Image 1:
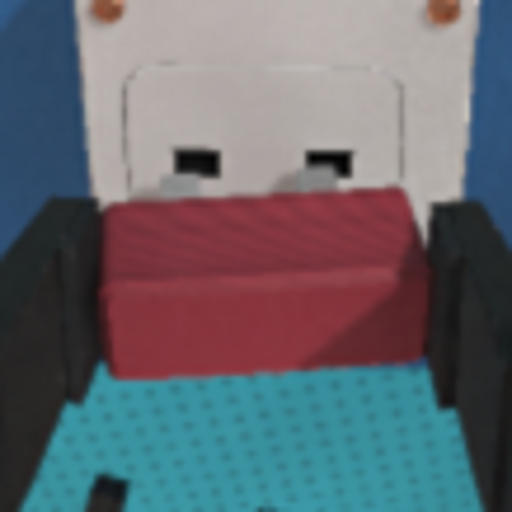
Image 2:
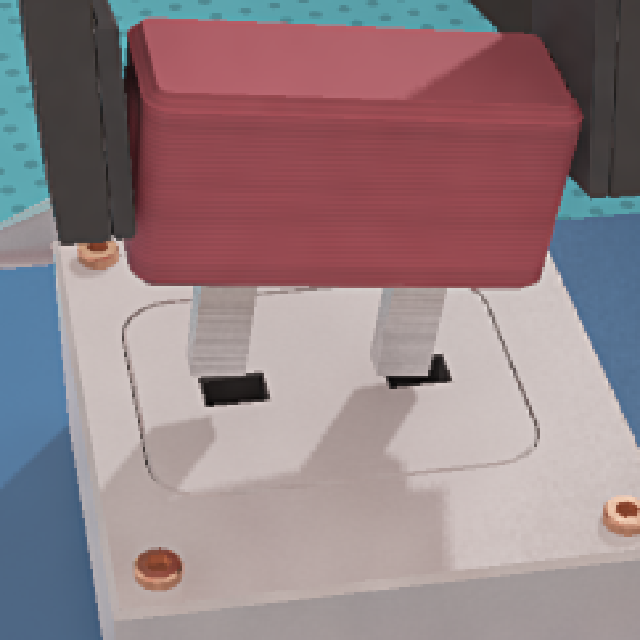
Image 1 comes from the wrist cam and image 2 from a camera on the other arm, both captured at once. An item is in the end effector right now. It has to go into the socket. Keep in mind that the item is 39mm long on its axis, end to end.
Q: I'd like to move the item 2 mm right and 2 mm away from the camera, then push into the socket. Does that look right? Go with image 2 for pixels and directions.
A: Not yet. Swing the item's tail end 7° left, pivoting on its leading end. Then make that move, and guide it straight in.
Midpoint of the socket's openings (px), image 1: [262, 164]
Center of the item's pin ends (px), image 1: [247, 179]
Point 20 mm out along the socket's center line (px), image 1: [258, 233]
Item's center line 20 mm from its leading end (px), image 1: [257, 250]
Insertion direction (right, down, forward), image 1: [0.02, -0.43, 0.90]
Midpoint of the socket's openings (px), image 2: [325, 380]
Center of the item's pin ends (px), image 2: [307, 368]
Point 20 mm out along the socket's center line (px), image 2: [329, 237]
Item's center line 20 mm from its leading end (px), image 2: [332, 221]
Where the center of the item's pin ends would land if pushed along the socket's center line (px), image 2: [307, 388]
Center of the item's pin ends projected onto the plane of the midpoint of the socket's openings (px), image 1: [248, 169]
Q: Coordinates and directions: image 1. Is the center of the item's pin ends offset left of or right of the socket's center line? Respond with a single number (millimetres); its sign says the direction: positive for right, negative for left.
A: -2
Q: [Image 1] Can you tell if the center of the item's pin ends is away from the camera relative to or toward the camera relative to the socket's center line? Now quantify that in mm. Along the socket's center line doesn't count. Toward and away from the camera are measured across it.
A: 1 mm away
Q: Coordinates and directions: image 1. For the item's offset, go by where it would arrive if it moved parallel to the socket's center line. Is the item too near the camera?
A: No
